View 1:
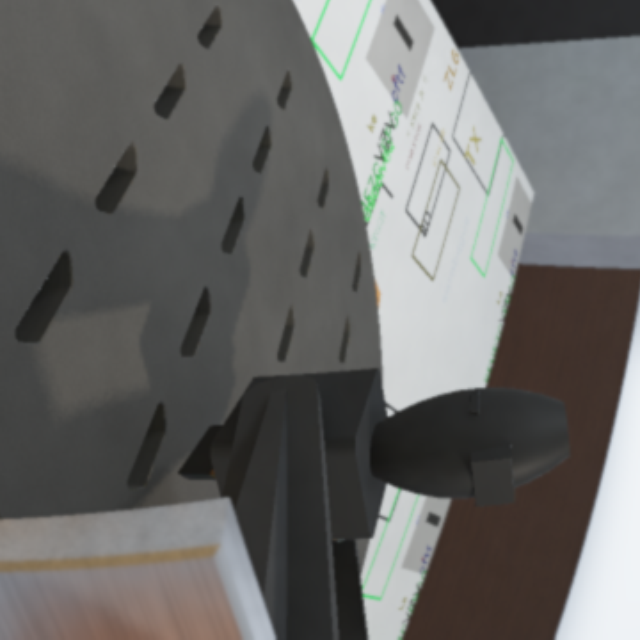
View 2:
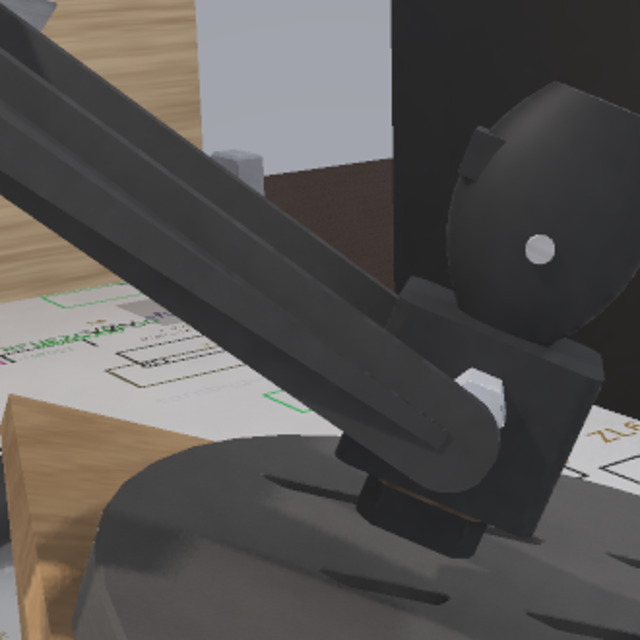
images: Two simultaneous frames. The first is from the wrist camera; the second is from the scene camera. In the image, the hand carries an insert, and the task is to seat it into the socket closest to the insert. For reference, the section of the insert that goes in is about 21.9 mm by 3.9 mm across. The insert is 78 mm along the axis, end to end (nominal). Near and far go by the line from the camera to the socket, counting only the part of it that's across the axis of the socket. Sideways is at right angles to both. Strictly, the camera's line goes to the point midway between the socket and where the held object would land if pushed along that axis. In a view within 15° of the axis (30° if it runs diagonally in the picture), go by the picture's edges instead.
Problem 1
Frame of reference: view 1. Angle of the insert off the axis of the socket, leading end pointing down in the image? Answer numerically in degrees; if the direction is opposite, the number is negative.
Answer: -1
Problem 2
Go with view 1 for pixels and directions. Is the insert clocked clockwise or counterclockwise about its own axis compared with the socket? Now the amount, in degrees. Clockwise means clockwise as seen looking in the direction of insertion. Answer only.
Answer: Clockwise, 23°
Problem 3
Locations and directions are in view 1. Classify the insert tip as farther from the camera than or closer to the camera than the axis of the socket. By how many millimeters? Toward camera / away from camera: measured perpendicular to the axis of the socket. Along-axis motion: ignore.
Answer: Farther, 1.8 mm
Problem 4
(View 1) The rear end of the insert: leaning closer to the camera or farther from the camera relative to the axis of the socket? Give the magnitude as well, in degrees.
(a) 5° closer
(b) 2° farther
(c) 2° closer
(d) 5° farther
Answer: d
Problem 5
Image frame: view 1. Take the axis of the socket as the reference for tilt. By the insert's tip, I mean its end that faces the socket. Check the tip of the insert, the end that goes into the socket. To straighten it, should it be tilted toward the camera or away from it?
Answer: Away from it
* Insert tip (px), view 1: (196, 455)
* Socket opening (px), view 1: (150, 449)
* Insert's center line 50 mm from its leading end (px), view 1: (427, 445)
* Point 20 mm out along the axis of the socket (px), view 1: (232, 448)
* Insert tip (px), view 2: (411, 537)
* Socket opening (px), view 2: (388, 587)
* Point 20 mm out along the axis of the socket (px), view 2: (425, 481)
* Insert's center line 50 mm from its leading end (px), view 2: (529, 266)
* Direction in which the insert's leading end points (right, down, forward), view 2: [-0.36, 0.89, 0.27]
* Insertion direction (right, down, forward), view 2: [-0.31, 0.93, 0.22]
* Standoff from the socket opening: 10.5 mm
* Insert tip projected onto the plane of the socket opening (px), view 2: (392, 593)
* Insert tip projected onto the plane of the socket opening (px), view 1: (154, 454)
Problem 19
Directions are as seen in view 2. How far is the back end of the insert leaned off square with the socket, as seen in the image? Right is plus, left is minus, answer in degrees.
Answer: 4°
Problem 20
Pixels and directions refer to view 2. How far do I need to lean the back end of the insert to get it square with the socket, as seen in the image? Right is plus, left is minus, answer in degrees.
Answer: -4°
